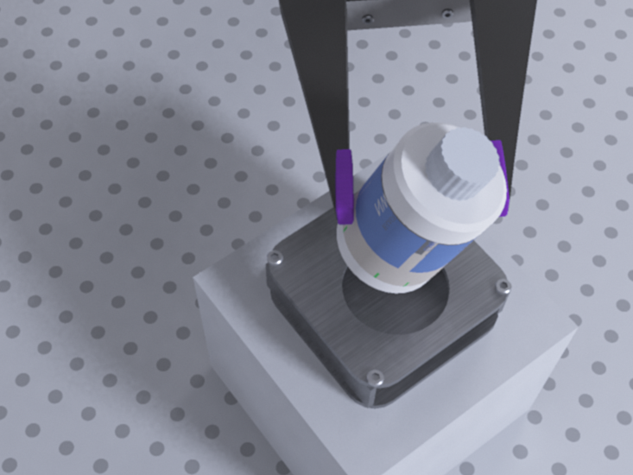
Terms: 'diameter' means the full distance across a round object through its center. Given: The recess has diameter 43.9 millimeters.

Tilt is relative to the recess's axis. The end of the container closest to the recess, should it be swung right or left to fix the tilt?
It should be swung right.
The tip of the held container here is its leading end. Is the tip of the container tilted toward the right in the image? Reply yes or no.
no
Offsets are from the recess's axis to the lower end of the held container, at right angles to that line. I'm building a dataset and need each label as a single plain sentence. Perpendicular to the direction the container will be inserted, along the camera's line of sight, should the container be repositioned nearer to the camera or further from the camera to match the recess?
It should be repositioned nearer to the camera.
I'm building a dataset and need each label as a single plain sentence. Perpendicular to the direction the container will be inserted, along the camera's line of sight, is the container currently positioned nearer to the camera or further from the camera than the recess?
It is positioned further from the camera.
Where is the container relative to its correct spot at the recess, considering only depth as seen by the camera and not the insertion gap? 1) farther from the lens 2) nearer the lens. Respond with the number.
1
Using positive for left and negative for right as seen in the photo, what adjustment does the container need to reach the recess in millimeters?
-6.6 mm
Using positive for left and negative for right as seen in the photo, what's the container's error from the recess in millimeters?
+6.6 mm
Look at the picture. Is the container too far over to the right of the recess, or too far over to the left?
left
